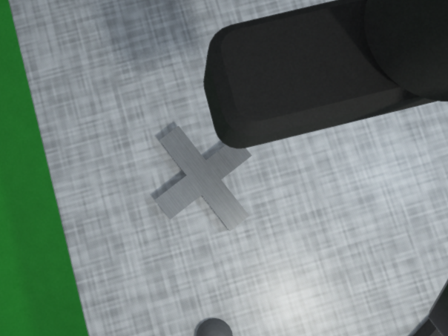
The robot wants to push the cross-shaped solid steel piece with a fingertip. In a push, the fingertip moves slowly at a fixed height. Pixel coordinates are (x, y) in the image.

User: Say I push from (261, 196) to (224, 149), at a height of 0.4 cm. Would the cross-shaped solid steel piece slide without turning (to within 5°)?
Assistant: No.
